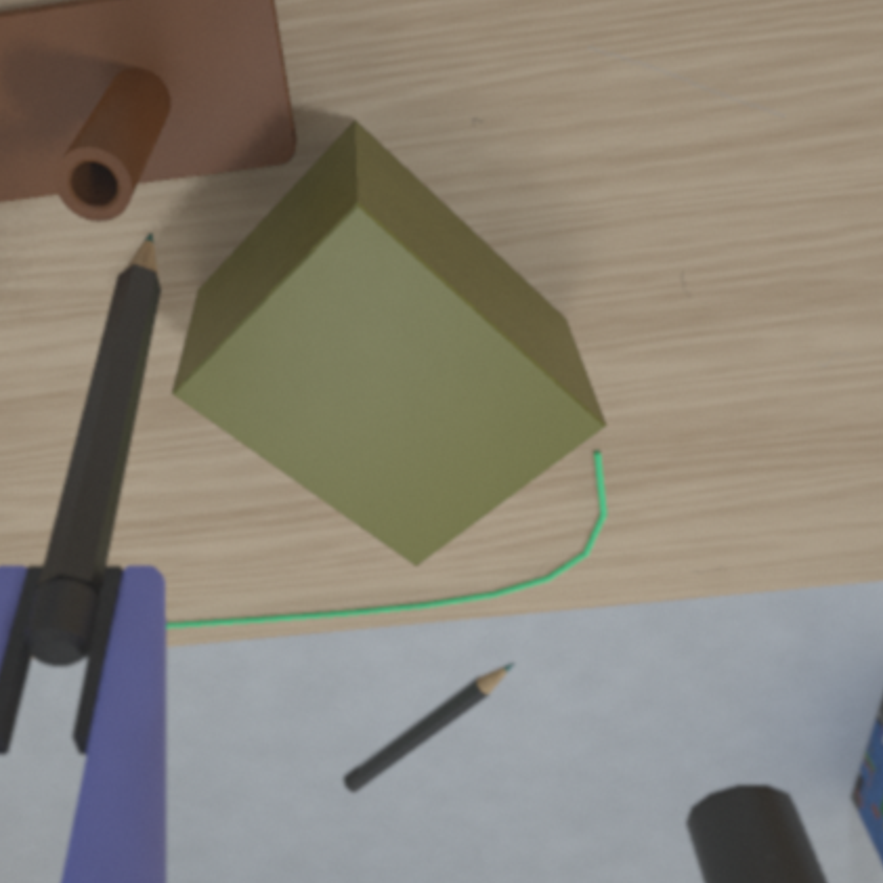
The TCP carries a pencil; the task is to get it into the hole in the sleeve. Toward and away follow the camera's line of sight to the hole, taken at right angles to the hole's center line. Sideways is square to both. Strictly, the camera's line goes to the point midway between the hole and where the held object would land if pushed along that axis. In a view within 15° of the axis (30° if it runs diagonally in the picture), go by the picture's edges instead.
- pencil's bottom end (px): (150, 234)
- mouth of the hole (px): (93, 185)
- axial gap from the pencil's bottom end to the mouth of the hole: 0.2 mm
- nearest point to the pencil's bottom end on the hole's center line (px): (93, 185)
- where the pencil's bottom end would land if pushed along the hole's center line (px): (150, 234)
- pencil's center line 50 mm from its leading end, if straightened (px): (97, 374)

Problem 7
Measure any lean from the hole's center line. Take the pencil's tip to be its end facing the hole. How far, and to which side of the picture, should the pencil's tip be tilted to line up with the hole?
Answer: 5° to the right

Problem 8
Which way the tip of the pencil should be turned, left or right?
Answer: It should be turned to the right.

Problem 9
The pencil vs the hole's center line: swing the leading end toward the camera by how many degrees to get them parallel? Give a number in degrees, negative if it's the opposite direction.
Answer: -7

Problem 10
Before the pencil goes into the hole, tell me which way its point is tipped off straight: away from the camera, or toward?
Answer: Toward

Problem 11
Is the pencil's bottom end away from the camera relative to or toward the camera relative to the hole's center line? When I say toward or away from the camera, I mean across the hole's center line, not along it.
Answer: away
